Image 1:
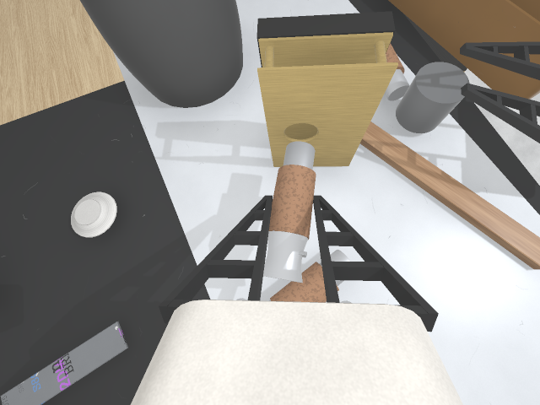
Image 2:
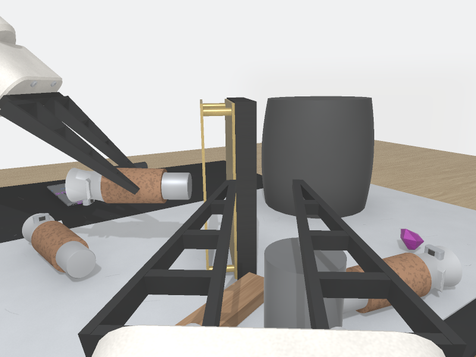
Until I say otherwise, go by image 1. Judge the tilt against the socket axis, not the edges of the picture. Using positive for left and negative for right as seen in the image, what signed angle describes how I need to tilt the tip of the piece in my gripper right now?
8.4°
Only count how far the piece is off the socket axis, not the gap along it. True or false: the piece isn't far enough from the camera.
False
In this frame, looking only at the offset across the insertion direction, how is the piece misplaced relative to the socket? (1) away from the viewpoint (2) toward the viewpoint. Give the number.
1
